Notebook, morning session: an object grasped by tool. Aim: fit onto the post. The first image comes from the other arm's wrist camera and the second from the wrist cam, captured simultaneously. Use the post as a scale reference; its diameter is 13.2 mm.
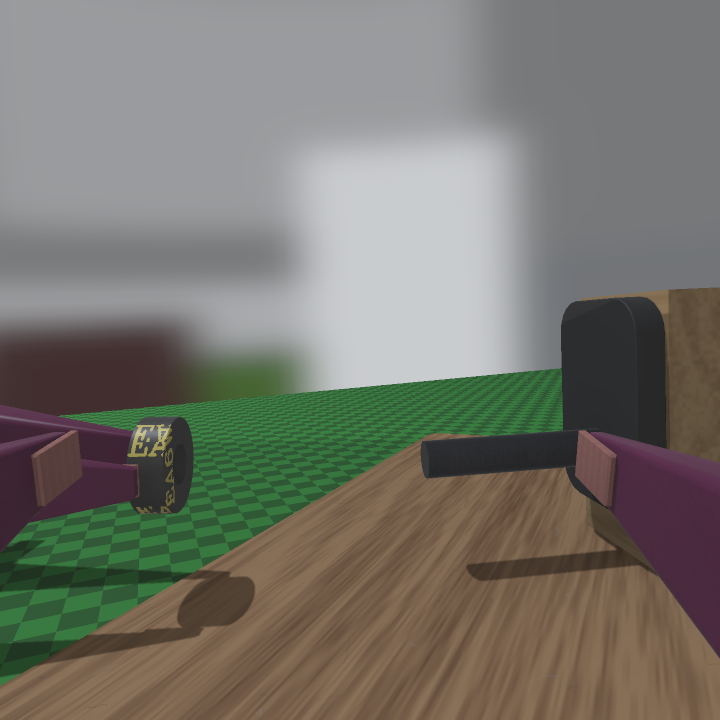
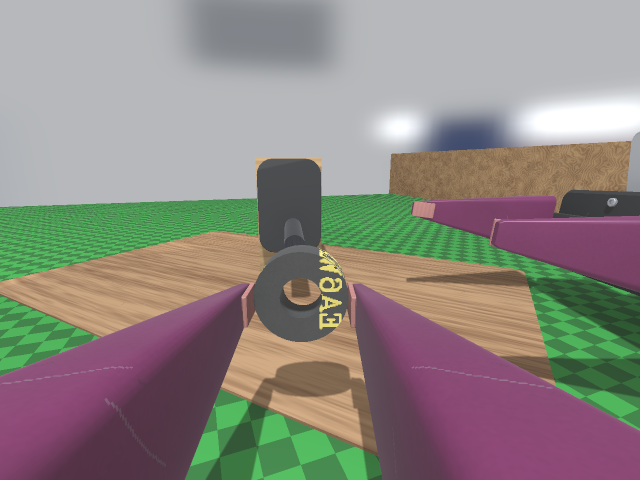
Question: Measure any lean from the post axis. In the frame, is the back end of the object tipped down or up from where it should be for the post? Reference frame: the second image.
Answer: up
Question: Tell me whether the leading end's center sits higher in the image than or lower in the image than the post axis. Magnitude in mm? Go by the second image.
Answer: Higher, 5 mm
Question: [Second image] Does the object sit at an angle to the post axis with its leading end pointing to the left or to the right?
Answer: Right
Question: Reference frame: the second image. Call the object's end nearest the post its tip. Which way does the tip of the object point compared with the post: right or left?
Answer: Right
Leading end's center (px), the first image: (179, 464)
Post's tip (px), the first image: (424, 459)
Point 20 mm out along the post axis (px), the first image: (368, 463)
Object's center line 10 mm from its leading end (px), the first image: (149, 464)
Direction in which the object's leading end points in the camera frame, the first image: [1.00, -0.01, 0.01]
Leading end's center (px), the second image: (302, 287)
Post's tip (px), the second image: (294, 245)
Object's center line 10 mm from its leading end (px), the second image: (301, 296)
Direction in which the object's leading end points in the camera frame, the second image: [0.00, -0.19, 0.98]
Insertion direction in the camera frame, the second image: [-0.10, -0.23, 0.97]
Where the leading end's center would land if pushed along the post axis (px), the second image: (296, 237)
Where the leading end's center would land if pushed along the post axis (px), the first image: (424, 446)
